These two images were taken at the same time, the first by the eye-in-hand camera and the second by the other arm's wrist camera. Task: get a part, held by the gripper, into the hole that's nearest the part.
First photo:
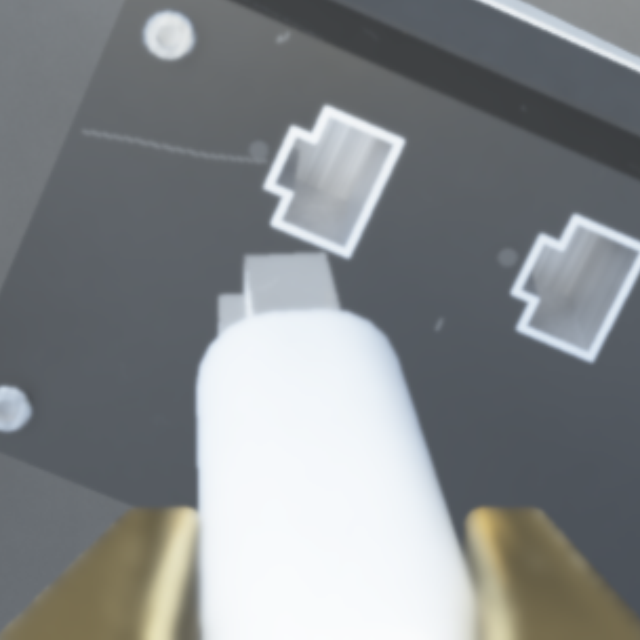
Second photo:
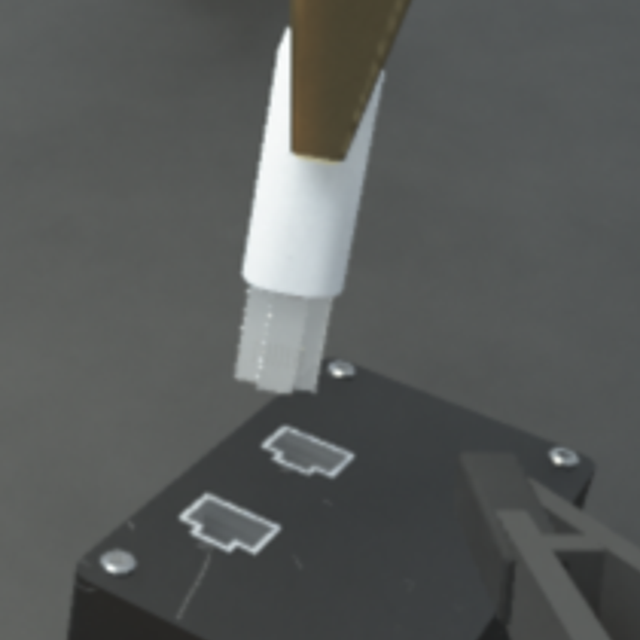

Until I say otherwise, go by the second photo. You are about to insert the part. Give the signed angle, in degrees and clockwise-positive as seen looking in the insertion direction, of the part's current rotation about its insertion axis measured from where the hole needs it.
-24°

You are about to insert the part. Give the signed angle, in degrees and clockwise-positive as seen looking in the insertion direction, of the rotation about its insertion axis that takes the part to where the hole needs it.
+24°

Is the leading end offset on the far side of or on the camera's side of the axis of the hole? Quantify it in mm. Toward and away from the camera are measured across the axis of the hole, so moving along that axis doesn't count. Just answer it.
3.6 mm to the camera's side

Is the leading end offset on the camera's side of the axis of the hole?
yes

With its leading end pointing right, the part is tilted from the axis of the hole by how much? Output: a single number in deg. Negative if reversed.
+1

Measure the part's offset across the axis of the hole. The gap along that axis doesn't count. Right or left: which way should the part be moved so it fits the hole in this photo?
left

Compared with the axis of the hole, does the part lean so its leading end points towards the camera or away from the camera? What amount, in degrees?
7° towards

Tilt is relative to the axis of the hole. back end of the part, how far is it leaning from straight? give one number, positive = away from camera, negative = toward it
+7°
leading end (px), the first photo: (285, 319)
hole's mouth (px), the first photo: (337, 182)
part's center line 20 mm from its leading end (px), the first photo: (304, 429)
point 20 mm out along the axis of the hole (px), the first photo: (332, 252)
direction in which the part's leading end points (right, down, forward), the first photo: [-0.12, -0.19, 0.97]
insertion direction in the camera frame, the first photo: [0.00, -0.20, 0.98]
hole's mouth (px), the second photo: (230, 523)
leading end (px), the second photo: (275, 377)
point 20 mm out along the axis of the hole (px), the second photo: (250, 414)
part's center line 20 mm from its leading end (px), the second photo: (298, 248)
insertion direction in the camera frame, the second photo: [-0.13, 0.87, 0.47]
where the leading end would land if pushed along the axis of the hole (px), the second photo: (243, 539)
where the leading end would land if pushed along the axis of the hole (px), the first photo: (301, 205)

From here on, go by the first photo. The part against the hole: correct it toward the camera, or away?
toward the camera
